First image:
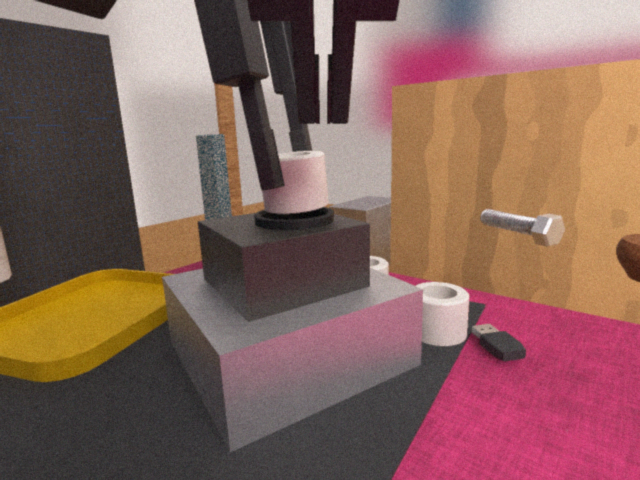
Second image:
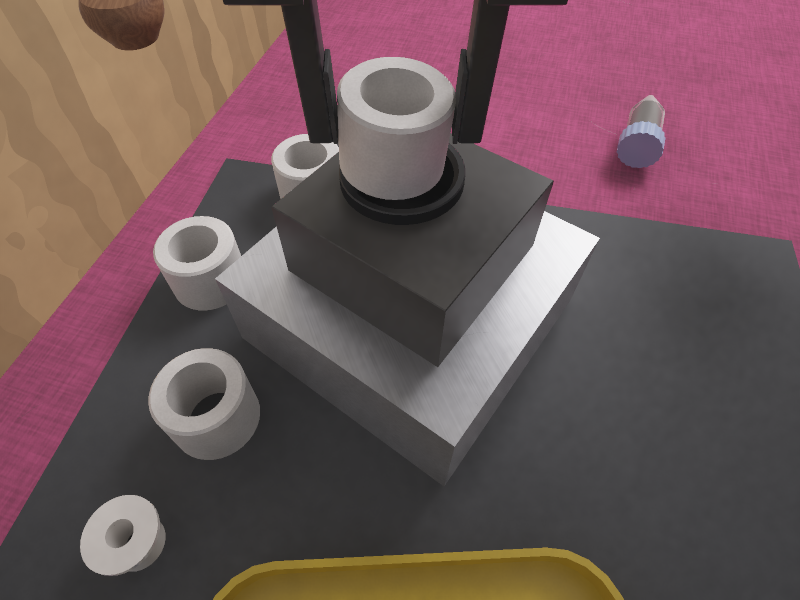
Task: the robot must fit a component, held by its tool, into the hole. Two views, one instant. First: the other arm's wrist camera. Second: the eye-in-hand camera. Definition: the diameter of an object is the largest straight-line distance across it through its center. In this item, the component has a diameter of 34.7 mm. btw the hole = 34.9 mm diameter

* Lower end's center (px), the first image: (296, 205)
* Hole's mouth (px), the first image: (294, 212)
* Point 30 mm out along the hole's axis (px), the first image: (291, 155)
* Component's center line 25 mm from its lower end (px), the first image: (291, 158)
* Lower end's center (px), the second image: (391, 160)
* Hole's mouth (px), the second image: (402, 168)
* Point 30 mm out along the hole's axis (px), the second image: (403, 88)
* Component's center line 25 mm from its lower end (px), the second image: (396, 96)
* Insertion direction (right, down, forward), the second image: [0.00, 0.58, 0.82]
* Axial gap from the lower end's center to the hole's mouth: 3.1 mm
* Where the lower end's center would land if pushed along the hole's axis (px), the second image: (392, 168)
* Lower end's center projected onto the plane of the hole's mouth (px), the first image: (296, 210)

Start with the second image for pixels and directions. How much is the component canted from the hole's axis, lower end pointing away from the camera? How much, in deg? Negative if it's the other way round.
+2

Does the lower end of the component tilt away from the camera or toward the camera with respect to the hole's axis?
Away

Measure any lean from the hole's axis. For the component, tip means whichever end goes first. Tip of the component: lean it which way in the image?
Right

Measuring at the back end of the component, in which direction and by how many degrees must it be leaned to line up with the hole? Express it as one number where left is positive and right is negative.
+4°

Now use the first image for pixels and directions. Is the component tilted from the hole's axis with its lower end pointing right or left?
Right

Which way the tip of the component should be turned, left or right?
It should be turned to the left.

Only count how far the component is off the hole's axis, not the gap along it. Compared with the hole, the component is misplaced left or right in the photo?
Right

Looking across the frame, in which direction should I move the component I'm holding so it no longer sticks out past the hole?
To the left.
